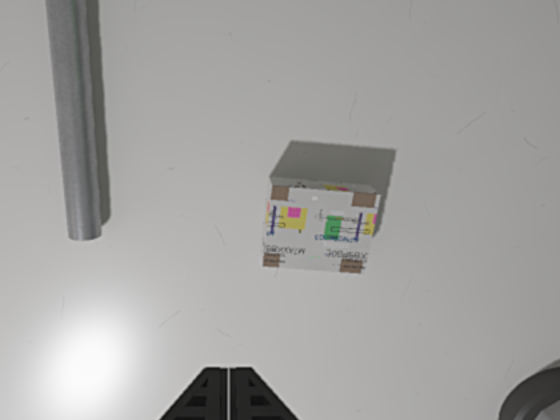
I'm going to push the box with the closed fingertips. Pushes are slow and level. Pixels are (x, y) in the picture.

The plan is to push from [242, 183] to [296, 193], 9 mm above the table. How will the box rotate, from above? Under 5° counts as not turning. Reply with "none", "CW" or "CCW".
CW
